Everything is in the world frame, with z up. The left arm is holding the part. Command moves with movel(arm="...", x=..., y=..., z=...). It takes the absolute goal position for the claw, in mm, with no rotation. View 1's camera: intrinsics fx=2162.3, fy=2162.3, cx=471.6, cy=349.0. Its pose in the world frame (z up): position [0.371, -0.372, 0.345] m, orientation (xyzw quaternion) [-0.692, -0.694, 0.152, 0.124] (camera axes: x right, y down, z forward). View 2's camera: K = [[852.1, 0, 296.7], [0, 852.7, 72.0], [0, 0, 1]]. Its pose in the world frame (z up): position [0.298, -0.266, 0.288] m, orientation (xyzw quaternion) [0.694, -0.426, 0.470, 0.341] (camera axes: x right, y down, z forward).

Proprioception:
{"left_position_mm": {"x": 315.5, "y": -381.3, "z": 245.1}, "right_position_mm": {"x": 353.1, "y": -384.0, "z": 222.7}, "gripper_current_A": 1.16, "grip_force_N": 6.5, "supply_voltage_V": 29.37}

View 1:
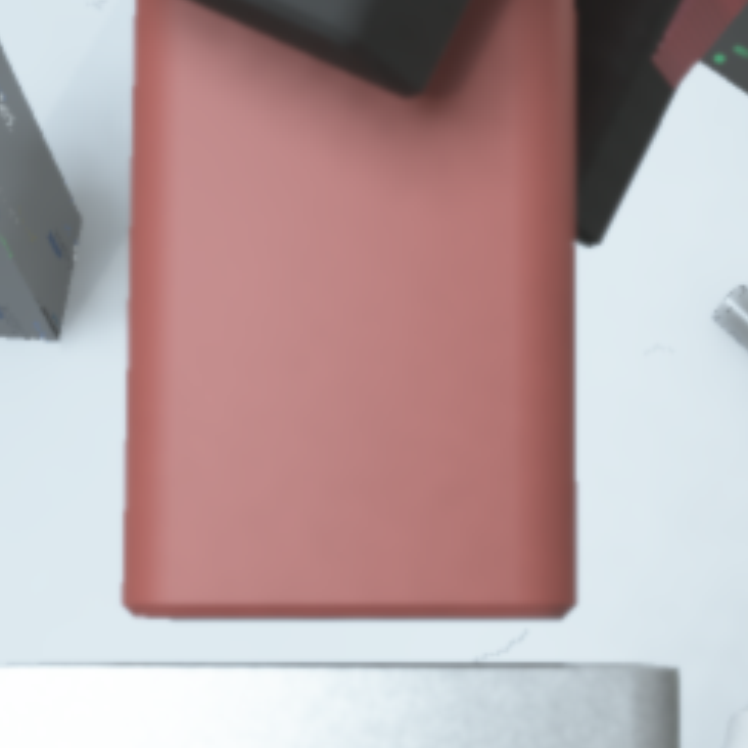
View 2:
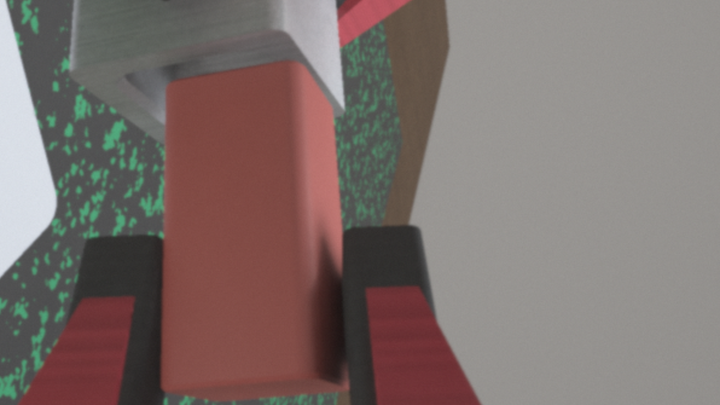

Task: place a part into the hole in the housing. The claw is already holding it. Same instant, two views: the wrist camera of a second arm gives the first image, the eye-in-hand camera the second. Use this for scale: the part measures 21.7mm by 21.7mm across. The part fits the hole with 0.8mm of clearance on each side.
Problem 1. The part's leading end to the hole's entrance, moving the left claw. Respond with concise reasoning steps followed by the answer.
Now at {"x": 315.5, "y": -381.3, "z": 245.1}
Move by {"x": 0.5, "y": -2.3, "z": -7.2}
x: 315.5 + 0.5 = 316.0
y: -381.3 - 2.3 = -383.6
z: 245.1 - 7.2 = 237.9
Final answer: movel(arm="left", x=316.0, y=-383.6, z=237.9)
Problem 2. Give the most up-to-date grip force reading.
6.5 N
